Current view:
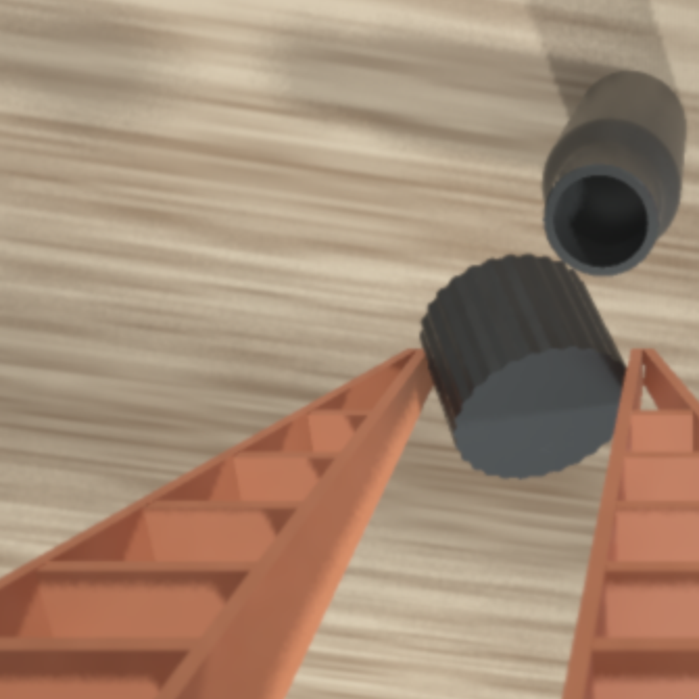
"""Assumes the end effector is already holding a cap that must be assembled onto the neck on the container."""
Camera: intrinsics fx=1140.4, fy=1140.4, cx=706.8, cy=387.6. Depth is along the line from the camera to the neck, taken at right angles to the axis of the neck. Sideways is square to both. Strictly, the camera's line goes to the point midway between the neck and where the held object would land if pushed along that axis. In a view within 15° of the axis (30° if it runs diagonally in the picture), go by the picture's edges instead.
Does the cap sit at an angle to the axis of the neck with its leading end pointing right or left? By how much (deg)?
31° left
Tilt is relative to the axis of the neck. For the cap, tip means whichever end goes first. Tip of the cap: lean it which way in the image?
Right
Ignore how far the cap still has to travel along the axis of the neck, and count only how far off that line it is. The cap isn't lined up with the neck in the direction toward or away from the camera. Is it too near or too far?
Too far
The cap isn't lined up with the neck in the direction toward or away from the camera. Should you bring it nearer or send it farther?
Nearer
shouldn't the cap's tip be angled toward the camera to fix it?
no
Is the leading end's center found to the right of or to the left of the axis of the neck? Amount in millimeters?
8 mm left
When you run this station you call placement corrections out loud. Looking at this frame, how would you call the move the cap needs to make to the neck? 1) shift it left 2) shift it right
2
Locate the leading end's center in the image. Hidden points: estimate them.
[506, 322]
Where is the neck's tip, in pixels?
[600, 222]
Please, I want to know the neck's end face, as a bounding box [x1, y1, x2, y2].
[542, 164, 658, 277]
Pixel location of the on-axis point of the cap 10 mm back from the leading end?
[527, 371]
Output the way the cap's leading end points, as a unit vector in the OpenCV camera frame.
[-0.39, -0.69, 0.61]
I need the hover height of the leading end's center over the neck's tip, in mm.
39
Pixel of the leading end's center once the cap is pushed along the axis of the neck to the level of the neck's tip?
[543, 242]
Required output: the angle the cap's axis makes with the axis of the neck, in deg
33
